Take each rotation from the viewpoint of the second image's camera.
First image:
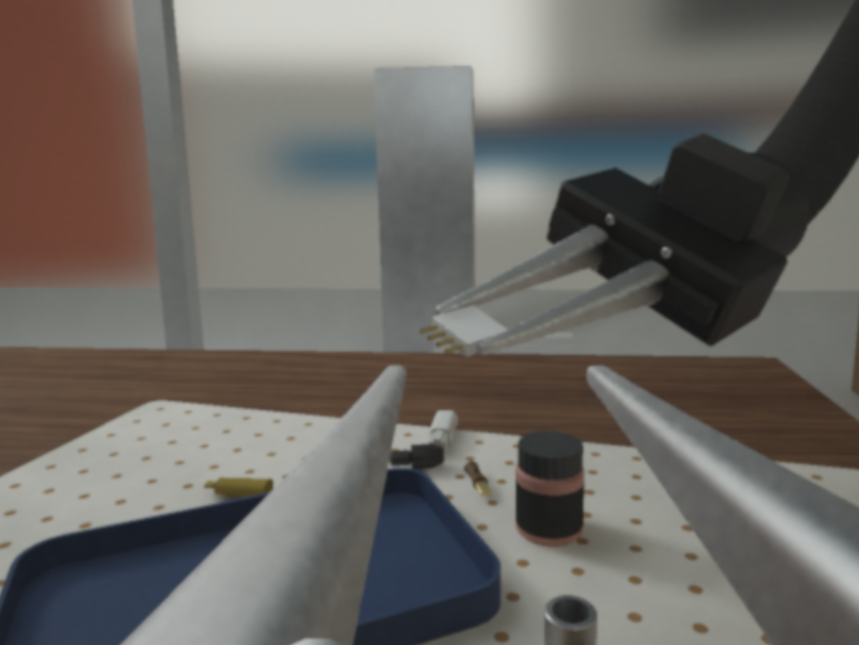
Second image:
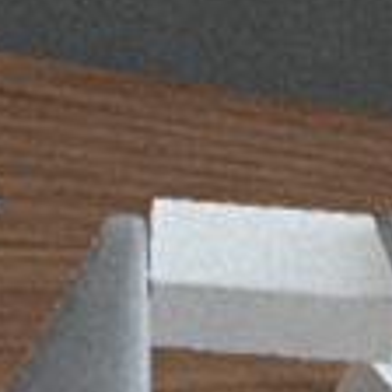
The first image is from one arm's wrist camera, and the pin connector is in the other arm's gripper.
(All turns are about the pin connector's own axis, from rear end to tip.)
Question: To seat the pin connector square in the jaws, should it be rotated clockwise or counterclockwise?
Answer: Counterclockwise
